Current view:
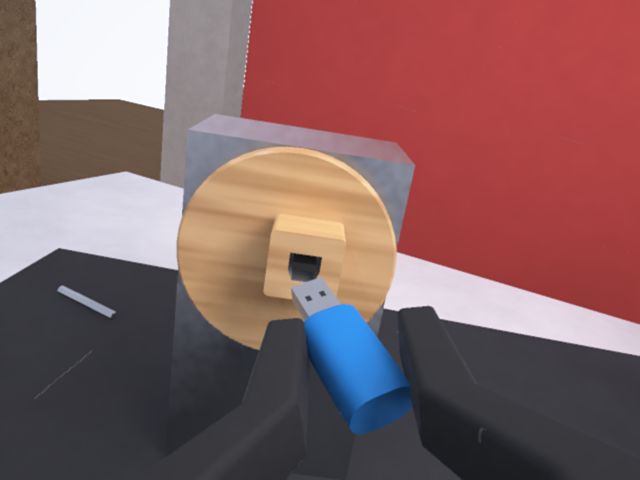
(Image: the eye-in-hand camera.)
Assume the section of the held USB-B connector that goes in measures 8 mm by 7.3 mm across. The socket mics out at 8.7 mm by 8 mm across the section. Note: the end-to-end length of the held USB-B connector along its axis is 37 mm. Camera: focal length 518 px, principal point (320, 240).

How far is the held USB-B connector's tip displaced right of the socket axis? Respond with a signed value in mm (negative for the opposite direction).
1.2
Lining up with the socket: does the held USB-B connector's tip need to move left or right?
left
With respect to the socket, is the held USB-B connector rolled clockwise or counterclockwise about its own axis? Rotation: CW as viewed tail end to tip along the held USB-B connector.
counterclockwise
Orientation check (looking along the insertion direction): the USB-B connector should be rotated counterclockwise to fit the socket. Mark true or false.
False
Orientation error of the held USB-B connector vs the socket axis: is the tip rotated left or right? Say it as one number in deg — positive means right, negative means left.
-26
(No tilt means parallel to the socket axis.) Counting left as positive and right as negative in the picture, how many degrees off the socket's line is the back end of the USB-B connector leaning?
-26°
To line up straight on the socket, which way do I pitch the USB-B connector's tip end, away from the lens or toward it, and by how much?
Away from the lens, 14°
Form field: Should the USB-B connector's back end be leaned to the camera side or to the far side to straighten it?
The back end should be leaned 14° to the camera side.
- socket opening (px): (304, 268)
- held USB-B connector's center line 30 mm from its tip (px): (365, 383)
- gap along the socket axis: 15.0 mm
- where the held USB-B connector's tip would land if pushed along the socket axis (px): (308, 268)
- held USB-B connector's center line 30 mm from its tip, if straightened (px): (302, 361)
